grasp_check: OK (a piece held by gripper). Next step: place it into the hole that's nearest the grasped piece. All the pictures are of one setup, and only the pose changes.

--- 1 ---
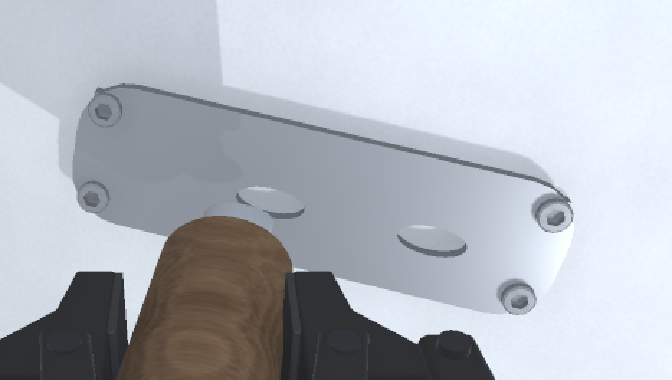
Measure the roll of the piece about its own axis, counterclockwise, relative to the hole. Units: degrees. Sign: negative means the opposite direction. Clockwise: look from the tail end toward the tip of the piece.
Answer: 6
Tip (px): (238, 215)
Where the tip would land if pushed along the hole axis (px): (244, 196)
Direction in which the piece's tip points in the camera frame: [0.16, -0.58, 0.80]

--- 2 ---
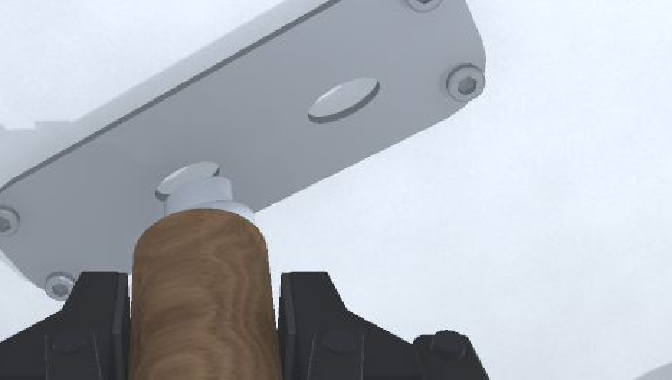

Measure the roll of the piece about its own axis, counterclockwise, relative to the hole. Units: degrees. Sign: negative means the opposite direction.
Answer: -7

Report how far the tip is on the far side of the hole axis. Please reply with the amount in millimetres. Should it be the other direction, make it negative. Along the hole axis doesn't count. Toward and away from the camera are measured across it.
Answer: -0.3
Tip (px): (197, 191)
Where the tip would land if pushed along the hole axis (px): (197, 181)
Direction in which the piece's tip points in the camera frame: [-0.03, -0.70, 0.71]

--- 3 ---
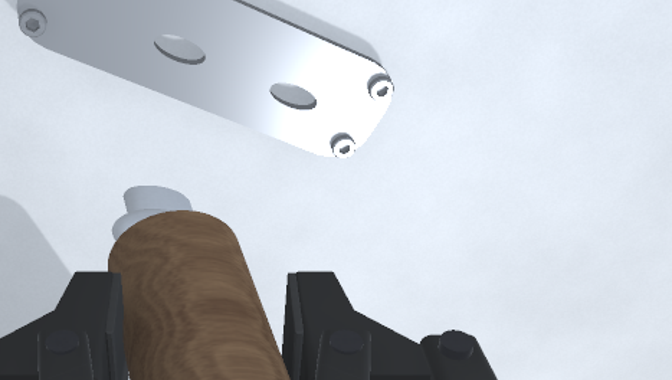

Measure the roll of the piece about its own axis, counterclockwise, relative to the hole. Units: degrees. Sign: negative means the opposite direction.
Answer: 6

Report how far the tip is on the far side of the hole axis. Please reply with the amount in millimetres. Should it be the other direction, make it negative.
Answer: -3.0
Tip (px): (156, 197)
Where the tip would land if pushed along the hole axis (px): (142, 43)
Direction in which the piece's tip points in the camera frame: [-0.21, -0.67, 0.71]

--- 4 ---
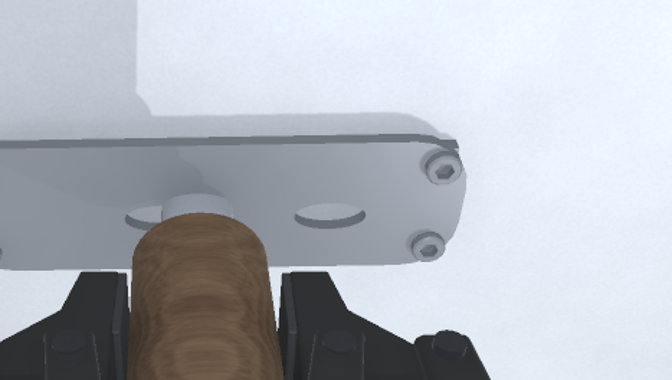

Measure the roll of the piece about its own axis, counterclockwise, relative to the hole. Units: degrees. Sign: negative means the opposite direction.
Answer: -1

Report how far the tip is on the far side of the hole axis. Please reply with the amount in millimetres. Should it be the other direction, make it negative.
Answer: -5.0
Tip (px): (196, 205)
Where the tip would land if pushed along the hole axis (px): (196, 200)
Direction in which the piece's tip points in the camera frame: [-0.03, -0.63, 0.77]

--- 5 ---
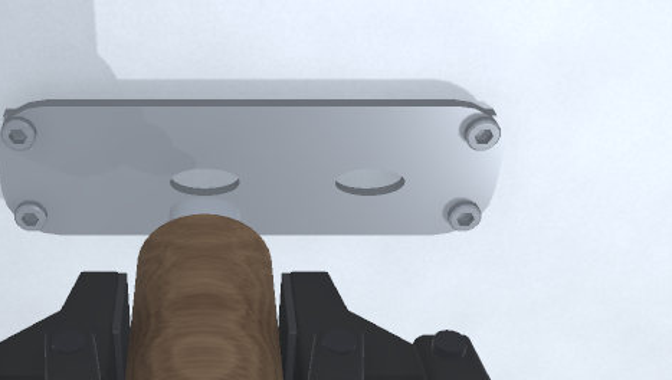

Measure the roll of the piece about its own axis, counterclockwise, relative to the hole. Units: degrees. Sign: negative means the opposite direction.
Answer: 0

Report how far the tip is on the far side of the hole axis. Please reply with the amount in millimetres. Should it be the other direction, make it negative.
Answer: 0.0
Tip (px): (204, 209)
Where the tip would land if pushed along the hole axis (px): (204, 182)
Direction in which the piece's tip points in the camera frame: [0.00, -0.61, 0.79]

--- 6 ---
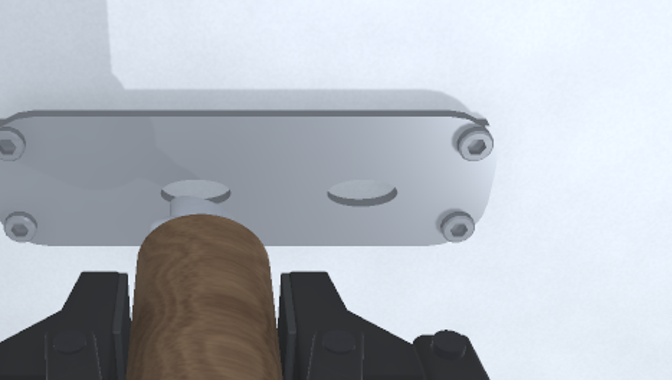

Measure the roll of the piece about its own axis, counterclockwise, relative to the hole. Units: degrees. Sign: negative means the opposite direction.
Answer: -23

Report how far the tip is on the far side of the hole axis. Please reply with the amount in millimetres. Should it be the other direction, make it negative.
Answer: -0.5
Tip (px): (202, 211)
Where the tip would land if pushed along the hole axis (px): (203, 191)
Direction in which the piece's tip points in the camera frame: [-0.01, -0.60, 0.80]
